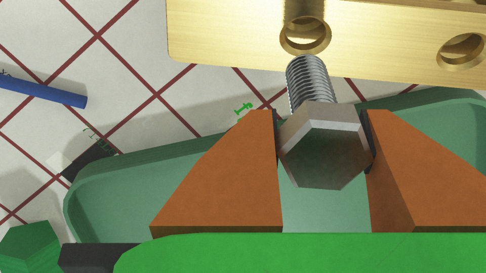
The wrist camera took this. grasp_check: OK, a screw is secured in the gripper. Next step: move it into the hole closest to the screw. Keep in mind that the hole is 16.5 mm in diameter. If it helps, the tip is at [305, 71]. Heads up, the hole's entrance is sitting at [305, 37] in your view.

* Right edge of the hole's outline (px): [326, 35]
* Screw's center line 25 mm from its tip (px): [313, 106]
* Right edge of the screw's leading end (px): [324, 69]
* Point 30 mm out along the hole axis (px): [310, 93]
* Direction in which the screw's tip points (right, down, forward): [0.00, -0.59, 0.81]
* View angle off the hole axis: 39.8°
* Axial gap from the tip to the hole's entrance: 13.0 mm
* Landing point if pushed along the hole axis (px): [303, 49]
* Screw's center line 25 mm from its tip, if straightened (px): [309, 121]
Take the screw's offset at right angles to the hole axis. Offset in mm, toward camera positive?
-5.8 mm
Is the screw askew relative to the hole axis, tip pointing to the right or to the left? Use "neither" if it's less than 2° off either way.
Left
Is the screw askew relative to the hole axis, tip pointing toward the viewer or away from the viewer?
Away
